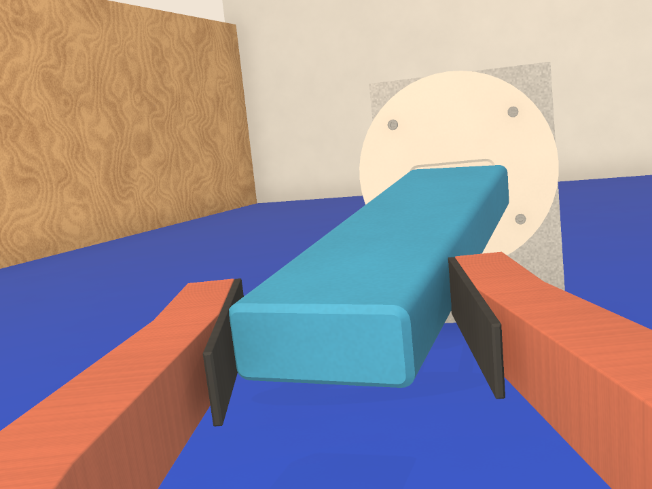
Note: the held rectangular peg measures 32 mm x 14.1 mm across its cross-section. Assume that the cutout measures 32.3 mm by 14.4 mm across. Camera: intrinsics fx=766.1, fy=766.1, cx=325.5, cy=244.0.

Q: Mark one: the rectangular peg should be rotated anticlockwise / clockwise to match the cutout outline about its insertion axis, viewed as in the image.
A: anticlockwise

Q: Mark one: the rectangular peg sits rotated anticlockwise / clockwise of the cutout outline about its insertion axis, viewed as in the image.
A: clockwise

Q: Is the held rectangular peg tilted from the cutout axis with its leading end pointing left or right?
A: Right

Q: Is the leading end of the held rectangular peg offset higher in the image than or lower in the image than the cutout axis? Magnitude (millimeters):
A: Higher, 3.2 mm

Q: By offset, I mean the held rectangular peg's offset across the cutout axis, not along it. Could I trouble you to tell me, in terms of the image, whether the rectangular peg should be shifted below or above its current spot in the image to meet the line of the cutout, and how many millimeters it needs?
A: Below, 3.2 mm

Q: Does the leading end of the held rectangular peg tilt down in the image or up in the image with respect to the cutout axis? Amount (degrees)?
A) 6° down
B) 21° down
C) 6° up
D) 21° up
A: C

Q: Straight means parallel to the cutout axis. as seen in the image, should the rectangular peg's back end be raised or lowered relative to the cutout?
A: it should be raised.
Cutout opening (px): (452,182)
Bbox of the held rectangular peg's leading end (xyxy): [411, 167, 505, 207]
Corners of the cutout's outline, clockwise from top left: (410,168), (492,160), (495,196), (414,203)
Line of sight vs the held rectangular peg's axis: 15°
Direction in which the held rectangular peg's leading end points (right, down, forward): [0.33, -0.26, 0.91]
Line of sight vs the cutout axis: 6°
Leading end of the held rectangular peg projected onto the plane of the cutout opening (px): (467,174)
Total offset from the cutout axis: 6.5 mm
